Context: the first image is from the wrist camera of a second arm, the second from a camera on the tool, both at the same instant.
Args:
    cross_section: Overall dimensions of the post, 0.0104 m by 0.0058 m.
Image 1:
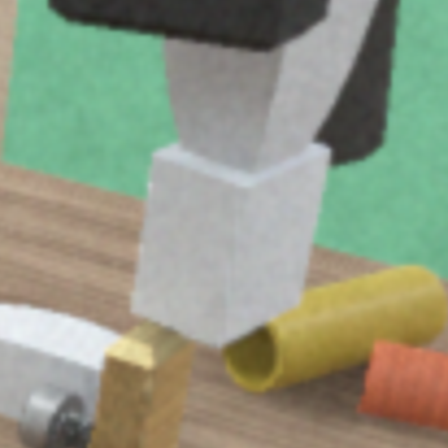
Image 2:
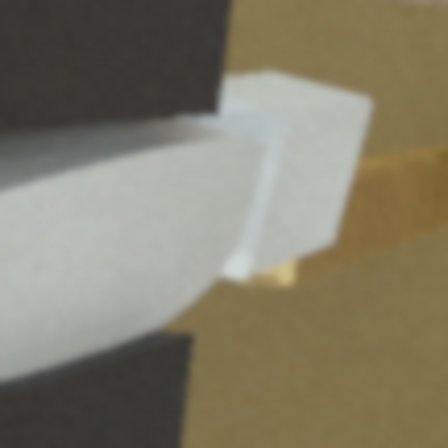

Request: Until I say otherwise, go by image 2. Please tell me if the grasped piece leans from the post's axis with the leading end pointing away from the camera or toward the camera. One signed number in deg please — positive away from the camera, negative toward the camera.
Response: -0.8

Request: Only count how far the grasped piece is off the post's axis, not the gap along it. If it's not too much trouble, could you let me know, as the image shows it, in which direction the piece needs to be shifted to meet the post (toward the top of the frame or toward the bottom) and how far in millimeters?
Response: Toward the bottom of the frame, 6.6 mm

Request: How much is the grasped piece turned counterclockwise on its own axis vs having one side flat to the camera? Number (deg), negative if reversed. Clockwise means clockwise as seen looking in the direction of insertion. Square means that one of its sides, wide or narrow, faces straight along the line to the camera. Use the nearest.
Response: -30.2

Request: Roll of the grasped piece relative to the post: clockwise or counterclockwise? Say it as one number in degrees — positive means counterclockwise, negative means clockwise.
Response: -9.4

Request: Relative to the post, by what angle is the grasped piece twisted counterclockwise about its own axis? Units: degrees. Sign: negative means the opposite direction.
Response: -9.4

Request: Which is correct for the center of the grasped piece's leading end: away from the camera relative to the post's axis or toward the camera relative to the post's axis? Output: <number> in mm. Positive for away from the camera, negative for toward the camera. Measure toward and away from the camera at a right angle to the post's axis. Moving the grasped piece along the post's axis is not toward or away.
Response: -5.5

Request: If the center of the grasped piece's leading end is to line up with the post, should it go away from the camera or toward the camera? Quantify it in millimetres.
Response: away, 5.5 mm

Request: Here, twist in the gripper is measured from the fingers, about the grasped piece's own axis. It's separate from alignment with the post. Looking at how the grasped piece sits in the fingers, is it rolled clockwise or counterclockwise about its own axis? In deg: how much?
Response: clockwise, 10.1°

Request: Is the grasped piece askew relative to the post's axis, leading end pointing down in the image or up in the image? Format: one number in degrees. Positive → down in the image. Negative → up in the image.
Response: -1.9
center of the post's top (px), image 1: (153, 329)
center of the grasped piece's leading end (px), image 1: (216, 308)
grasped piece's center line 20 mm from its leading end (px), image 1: (249, 116)
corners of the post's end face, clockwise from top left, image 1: (118, 337), (156, 311), (187, 322), (151, 348)
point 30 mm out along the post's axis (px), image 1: (204, 21)
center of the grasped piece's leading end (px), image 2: (300, 158)
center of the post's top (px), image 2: (262, 235)
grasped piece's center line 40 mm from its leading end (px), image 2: (26, 228)
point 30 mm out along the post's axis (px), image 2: (67, 290)
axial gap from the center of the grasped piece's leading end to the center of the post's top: 0.4 mm
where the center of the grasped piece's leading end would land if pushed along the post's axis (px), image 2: (302, 158)
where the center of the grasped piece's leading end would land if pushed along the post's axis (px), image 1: (215, 312)
